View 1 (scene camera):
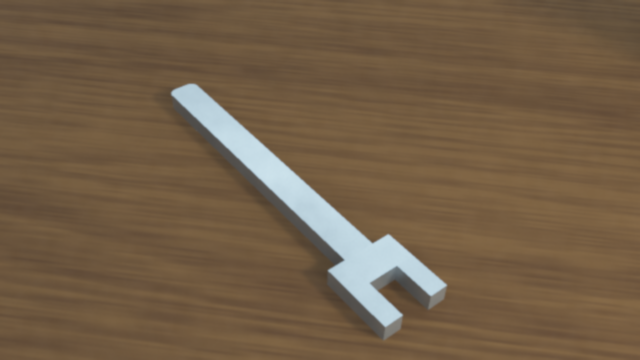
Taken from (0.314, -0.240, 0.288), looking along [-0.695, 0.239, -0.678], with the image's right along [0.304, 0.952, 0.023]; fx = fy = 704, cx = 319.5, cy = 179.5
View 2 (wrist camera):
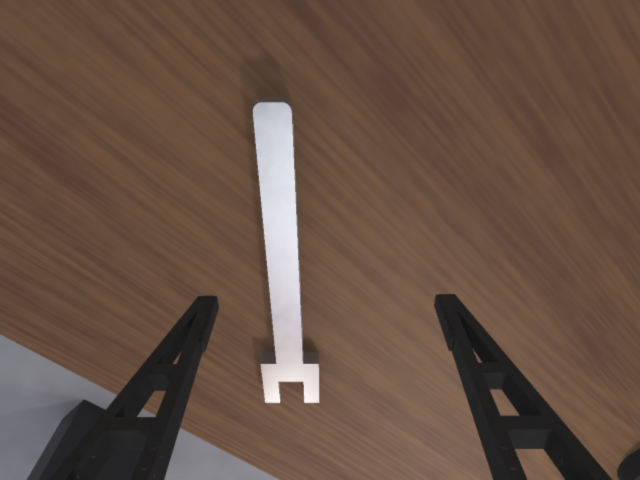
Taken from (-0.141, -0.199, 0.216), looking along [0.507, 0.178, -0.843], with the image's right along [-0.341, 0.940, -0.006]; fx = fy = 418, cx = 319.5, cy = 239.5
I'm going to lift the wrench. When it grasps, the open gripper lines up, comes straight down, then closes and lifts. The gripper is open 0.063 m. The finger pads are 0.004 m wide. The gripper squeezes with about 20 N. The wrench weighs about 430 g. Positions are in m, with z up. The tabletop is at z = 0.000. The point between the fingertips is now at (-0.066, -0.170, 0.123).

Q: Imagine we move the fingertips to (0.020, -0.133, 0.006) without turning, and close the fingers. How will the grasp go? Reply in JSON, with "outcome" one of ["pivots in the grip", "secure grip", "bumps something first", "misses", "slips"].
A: {"outcome": "bumps something first"}

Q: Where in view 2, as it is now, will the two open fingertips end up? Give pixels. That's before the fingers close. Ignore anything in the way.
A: (283, 293) and (380, 292)

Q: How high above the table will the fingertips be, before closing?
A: 0.006 m
